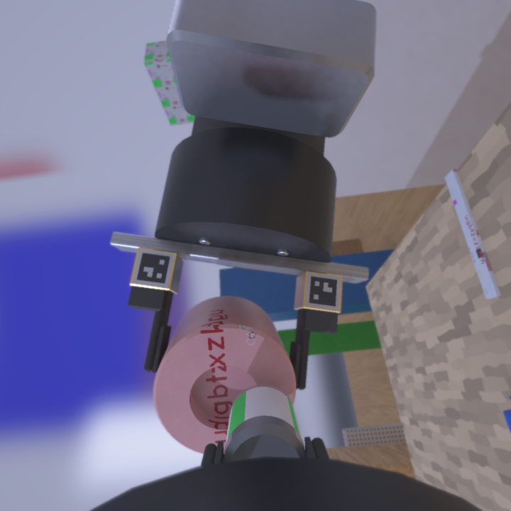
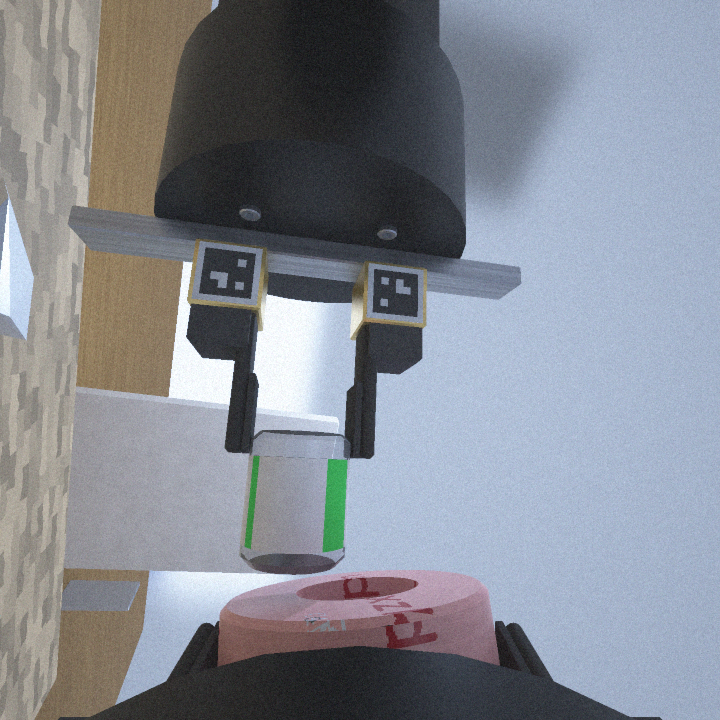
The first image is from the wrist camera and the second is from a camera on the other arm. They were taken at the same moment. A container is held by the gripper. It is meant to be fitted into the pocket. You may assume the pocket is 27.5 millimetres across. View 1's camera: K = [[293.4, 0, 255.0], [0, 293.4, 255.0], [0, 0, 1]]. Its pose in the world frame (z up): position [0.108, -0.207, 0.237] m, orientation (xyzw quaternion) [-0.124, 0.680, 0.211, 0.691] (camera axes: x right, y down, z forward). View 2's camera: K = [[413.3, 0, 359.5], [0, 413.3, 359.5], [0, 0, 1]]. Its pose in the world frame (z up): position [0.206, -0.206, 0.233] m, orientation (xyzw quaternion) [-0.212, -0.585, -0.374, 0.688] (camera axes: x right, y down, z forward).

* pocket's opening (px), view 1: (224, 398)
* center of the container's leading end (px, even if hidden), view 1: (262, 413)
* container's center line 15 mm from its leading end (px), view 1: (263, 437)
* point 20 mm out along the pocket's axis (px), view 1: (224, 435)
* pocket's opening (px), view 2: (357, 587)
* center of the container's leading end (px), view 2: (292, 562)
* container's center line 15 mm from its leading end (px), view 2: (297, 495)
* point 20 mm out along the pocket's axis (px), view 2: (351, 494)
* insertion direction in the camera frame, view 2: [0.07, 0.94, -0.34]
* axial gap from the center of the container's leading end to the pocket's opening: 6 mm
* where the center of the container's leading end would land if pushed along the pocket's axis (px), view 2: (292, 591)
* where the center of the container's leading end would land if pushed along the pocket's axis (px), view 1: (260, 403)

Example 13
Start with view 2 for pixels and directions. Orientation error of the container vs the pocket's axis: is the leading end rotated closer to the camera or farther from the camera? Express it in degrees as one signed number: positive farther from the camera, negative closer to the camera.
+7.2

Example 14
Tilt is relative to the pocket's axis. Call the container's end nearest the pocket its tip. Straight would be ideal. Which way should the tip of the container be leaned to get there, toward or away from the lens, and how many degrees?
Toward the lens, 7.2°

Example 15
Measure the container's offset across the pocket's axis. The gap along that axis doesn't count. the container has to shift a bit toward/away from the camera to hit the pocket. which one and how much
toward, 3 mm

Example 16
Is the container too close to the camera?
No.

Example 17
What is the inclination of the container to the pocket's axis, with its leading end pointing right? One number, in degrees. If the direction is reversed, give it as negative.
-5.9

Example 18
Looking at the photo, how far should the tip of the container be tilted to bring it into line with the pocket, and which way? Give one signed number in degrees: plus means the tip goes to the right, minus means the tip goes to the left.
5.9°

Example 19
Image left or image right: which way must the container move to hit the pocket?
Image right

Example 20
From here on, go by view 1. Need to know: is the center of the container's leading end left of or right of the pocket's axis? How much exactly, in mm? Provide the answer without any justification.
14 mm right

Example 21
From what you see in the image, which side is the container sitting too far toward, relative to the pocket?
The right
